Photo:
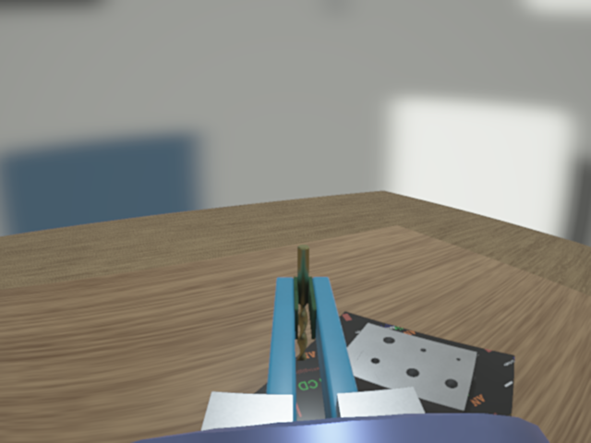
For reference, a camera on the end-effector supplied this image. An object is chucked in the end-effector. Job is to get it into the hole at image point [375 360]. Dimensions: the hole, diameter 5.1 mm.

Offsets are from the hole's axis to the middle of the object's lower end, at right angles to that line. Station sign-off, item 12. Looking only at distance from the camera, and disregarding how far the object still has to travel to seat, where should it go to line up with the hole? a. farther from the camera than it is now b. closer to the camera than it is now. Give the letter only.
a
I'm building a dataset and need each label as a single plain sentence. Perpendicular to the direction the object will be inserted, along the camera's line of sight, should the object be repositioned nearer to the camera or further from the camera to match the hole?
It should be repositioned further from the camera.
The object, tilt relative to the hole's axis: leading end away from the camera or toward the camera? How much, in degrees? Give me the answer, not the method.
0°
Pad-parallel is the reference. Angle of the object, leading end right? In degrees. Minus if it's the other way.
0
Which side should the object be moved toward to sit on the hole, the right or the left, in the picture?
right
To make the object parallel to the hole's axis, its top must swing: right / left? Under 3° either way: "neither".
neither
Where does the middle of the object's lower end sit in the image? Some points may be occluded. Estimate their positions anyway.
(301, 359)
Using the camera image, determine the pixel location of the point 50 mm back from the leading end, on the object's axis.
(303, 259)
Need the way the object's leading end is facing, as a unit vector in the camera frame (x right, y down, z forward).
[0.01, 0.96, 0.27]
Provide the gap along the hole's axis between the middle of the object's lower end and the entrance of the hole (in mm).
13 mm
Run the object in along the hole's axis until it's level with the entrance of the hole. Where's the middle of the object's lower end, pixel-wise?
(301, 378)
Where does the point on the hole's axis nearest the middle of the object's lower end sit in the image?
(378, 341)
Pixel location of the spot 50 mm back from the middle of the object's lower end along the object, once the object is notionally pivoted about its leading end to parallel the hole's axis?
(303, 259)
